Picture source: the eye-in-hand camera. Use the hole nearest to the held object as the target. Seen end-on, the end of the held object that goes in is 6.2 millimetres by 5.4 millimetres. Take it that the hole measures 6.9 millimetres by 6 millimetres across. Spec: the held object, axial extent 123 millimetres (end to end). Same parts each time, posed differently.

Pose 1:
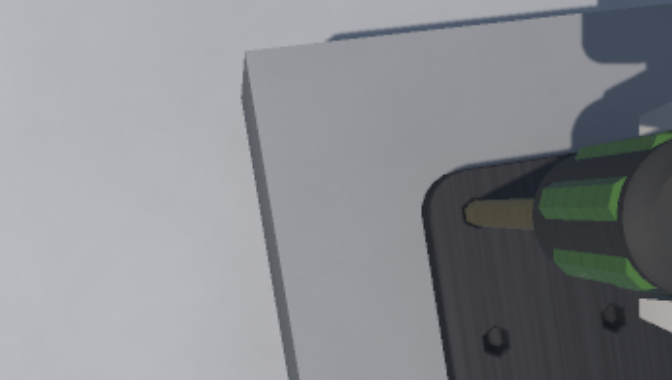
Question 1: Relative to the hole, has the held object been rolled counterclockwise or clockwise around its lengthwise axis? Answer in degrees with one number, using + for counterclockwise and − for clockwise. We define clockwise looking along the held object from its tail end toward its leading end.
0
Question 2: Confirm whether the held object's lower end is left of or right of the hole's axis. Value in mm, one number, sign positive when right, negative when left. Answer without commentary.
-0.2
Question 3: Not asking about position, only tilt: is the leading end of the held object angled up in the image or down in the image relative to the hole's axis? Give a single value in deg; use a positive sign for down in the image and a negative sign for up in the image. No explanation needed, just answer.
-1
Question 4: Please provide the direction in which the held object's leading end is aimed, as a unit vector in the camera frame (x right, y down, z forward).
[-0.27, -0.01, 0.96]

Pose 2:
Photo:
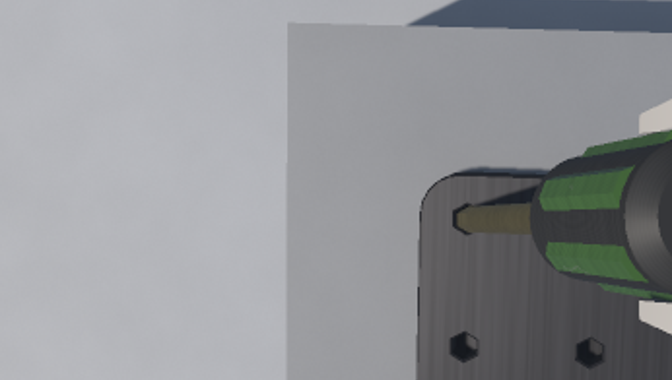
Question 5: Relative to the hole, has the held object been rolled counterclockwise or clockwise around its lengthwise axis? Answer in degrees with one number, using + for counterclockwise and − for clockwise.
1
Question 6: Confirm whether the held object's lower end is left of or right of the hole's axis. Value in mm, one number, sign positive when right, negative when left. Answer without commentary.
0.3
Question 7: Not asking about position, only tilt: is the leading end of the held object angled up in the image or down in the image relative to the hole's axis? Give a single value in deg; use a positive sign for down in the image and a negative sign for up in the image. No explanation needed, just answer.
7
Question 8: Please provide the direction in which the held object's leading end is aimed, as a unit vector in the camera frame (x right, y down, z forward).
[-0.28, 0.00, 0.96]

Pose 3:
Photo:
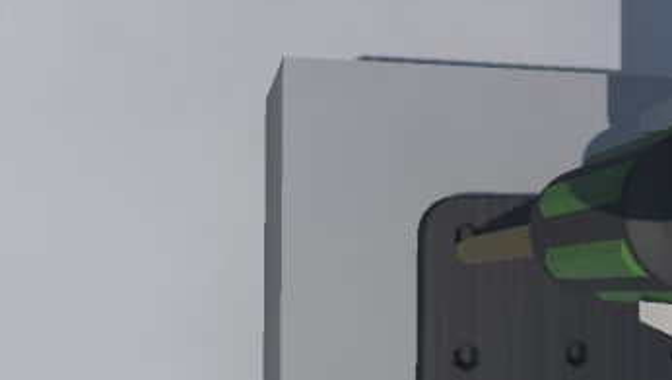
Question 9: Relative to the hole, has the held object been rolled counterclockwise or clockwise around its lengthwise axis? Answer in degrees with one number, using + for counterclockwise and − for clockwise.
-2
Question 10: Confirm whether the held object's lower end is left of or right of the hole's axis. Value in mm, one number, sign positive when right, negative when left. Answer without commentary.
-5.6
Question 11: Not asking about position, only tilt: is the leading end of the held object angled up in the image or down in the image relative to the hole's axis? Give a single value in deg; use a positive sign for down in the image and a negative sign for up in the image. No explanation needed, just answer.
4
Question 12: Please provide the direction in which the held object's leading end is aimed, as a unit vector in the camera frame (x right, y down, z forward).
[-0.29, 0.07, 0.96]

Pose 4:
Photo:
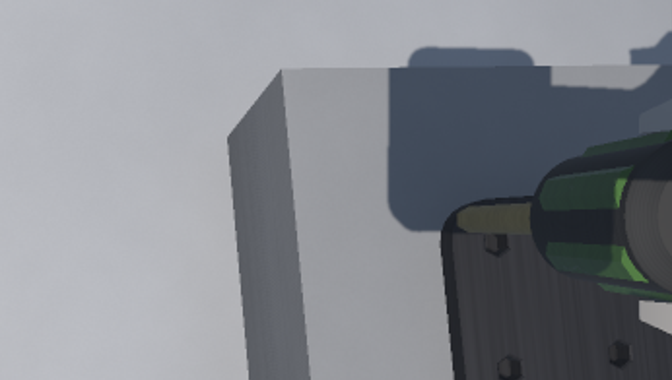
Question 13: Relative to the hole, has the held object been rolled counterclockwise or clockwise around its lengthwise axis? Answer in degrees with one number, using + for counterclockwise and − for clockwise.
-5
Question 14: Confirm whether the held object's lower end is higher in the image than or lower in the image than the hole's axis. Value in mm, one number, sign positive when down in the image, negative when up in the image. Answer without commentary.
-6.9
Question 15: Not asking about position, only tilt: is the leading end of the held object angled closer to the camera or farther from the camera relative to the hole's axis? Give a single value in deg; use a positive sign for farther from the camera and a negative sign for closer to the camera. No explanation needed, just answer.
8
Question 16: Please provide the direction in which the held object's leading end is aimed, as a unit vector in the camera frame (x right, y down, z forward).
[-0.28, 0.00, 0.96]

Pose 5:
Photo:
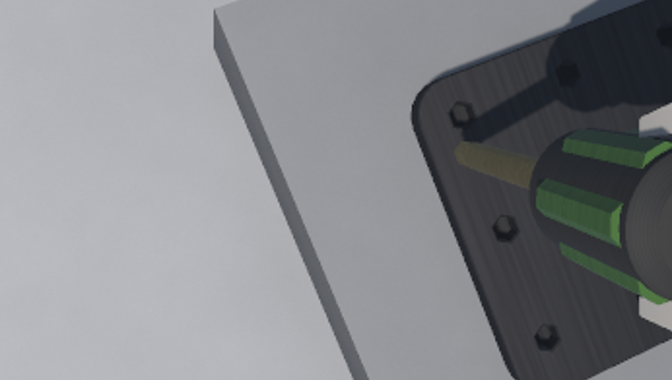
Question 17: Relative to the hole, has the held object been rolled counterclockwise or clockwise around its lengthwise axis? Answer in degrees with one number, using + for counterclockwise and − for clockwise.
1
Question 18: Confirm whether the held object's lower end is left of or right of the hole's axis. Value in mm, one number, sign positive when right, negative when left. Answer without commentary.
-3.8
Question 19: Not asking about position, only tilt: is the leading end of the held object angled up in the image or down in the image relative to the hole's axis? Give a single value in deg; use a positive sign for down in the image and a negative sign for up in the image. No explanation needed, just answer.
-4
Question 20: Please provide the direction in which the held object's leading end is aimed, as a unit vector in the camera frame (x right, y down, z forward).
[-0.29, -0.14, 0.95]

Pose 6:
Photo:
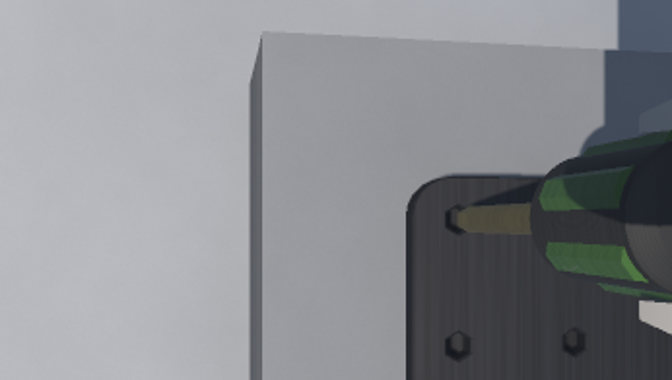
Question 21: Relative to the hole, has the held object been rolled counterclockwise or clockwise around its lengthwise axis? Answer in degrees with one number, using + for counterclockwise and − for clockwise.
0
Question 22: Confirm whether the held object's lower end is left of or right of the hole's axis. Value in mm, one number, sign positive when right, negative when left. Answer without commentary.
0.0
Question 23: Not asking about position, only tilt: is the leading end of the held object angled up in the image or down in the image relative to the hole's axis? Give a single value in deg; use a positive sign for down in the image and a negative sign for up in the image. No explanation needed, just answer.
0
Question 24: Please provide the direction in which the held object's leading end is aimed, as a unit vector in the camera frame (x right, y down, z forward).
[-0.28, 0.00, 0.96]

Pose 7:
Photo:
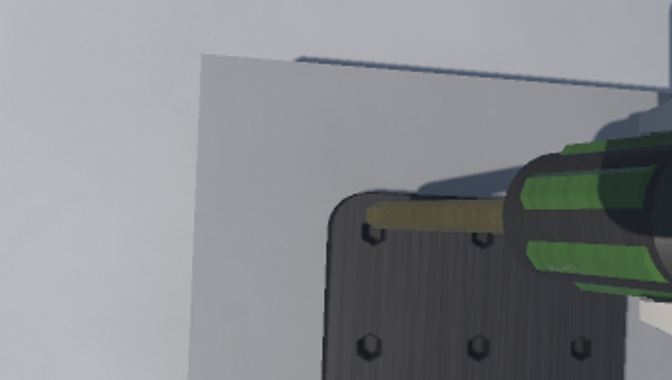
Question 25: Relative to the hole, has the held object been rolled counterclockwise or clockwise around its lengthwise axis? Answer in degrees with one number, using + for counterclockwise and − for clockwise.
2
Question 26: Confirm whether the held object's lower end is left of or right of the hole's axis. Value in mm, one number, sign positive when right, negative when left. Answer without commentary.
-5.8
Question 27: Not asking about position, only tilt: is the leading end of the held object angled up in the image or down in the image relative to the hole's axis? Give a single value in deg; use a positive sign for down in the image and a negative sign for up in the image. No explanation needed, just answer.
0
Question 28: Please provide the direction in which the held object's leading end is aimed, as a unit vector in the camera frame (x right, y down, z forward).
[-0.48, -0.01, 0.88]

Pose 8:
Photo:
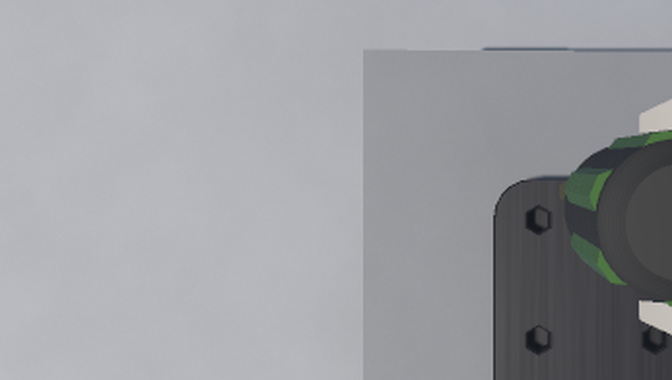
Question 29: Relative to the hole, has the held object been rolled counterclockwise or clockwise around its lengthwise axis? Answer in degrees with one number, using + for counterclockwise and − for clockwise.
0
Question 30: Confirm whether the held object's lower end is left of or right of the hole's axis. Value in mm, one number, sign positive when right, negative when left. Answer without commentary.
6.5
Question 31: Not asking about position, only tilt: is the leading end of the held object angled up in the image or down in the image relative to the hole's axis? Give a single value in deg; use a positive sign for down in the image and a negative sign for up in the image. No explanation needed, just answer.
-4
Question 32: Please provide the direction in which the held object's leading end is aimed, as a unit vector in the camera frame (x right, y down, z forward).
[-0.06, -0.06, 1.00]
